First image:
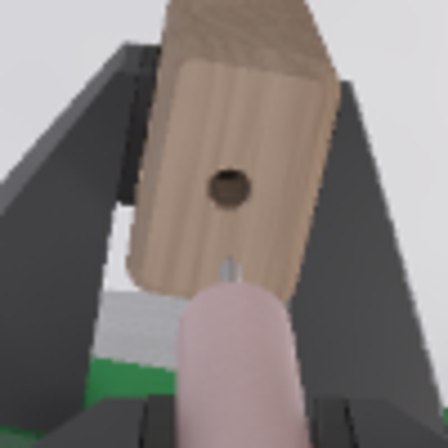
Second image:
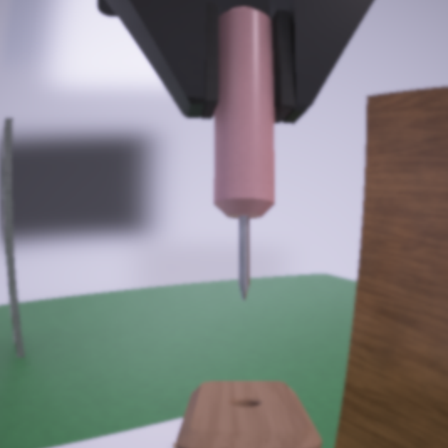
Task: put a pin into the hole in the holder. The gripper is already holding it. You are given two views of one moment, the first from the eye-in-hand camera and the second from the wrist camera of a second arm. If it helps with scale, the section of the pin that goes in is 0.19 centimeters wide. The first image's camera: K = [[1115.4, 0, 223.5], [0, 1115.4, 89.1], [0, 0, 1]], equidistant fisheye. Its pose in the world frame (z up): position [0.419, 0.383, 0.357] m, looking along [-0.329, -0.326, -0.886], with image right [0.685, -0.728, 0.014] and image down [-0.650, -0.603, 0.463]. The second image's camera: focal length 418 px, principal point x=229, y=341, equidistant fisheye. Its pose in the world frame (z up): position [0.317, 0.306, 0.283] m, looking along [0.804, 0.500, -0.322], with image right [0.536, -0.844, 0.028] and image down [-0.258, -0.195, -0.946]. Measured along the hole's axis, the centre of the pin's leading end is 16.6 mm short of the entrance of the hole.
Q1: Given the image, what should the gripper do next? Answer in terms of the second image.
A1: It's lined up and straight, so guide it straight in.
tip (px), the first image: x=229, y=256
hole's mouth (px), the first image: x=229, y=190
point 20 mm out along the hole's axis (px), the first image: x=234, y=268
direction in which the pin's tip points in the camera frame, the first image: [-0.03, -0.29, 0.96]
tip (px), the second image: x=243, y=301
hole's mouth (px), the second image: x=245, y=402
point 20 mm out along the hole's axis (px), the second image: x=246, y=279
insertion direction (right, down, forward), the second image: [0.00, 0.99, 0.14]
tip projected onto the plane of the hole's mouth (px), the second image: x=243, y=402
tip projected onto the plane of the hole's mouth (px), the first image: x=225, y=192
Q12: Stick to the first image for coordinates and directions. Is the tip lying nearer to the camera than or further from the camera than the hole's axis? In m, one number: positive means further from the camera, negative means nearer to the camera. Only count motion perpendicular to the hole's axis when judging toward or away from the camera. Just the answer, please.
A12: 0.0003
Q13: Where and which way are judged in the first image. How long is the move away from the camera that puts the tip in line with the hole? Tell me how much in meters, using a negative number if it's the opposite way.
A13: -0.0003
